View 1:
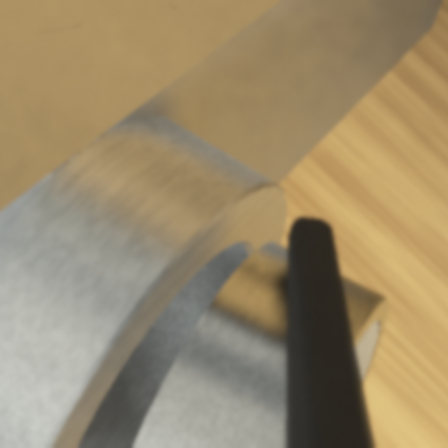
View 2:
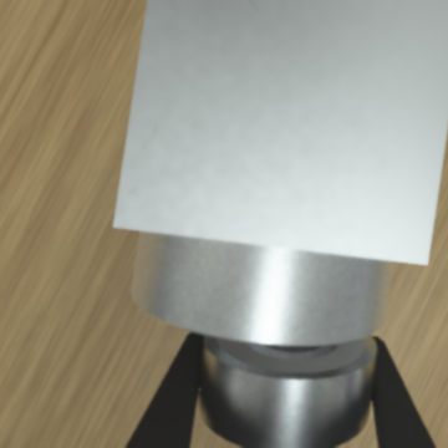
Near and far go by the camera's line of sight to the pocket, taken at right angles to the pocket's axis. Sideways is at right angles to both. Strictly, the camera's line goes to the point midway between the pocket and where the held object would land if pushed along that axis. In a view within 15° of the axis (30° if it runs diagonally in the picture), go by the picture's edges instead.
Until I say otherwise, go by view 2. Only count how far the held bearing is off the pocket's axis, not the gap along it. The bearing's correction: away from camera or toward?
Away from the camera.
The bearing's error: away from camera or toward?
Toward the camera.
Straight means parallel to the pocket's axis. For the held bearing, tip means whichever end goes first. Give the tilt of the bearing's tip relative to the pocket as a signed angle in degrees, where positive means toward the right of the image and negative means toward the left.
-3°
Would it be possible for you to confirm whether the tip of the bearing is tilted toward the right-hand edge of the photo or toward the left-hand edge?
It is tilted toward the left-hand edge.
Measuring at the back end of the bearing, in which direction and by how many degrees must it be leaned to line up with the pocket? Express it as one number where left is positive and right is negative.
+3°
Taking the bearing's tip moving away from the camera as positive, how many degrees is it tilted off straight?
-4°
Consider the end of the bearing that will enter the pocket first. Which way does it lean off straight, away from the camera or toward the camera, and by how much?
Toward the camera, 4°
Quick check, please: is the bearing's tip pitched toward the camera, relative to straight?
Yes
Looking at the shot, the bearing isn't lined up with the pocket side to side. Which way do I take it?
Left
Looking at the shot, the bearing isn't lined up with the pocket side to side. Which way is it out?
Right
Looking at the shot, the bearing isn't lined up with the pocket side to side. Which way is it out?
Right
